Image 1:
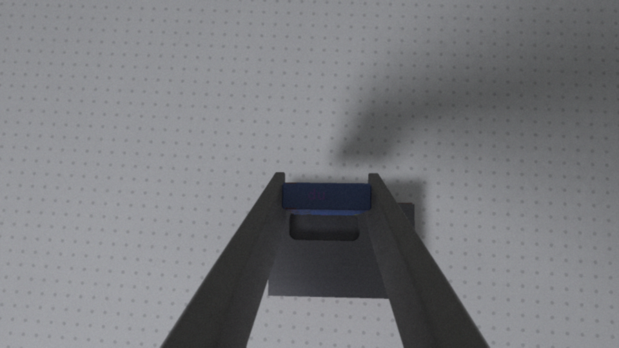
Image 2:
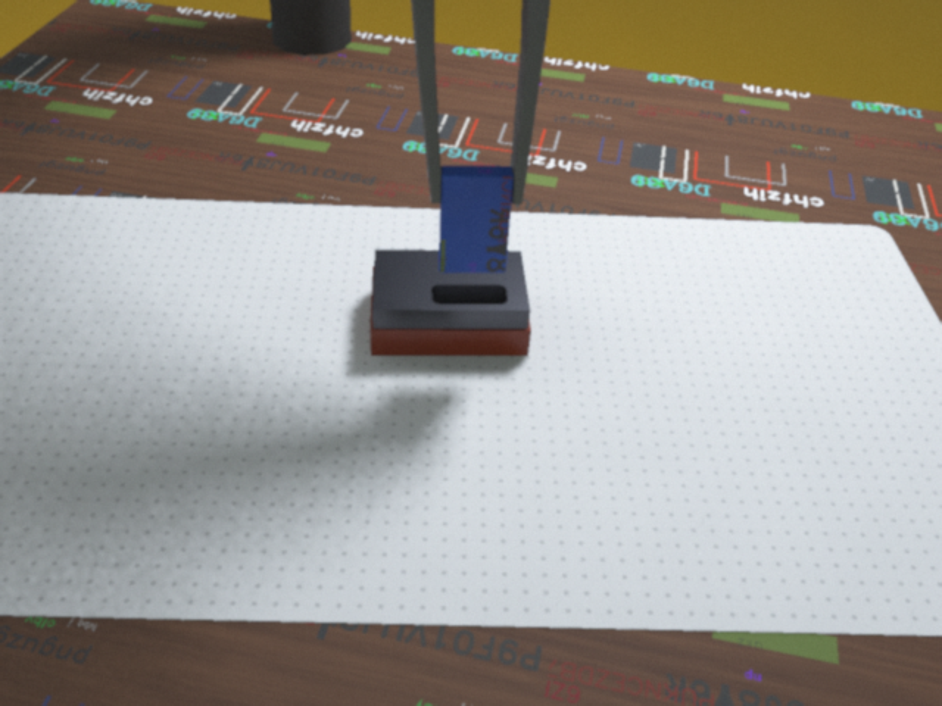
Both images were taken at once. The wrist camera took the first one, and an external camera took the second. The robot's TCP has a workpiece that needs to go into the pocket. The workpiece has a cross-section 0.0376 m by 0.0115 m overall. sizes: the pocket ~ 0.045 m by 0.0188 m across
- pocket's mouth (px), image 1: (324, 225)
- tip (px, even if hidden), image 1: (325, 204)
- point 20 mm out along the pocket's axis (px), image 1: (324, 225)
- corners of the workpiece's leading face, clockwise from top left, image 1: (293, 195), (357, 196), (357, 214), (293, 213)
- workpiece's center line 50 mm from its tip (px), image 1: (326, 198)
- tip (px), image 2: (472, 267)
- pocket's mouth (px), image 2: (469, 294)
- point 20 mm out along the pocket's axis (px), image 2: (471, 267)
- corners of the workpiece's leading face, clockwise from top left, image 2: (439, 261), (503, 261), (504, 272), (440, 272)
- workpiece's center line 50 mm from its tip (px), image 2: (476, 191)
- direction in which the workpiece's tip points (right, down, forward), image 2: [-0.04, 0.74, 0.67]
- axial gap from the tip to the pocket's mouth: 28.8 mm
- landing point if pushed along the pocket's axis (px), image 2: (469, 306)
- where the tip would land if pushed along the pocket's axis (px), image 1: (325, 207)
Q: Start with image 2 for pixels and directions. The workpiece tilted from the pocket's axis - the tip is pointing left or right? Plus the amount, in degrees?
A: right, 0.5 degrees
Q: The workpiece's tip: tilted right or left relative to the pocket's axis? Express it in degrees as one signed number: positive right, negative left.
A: +0.5
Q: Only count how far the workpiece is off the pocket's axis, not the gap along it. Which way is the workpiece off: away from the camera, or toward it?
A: toward
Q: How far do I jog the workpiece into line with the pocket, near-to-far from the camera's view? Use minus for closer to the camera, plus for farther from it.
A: +11.5 mm
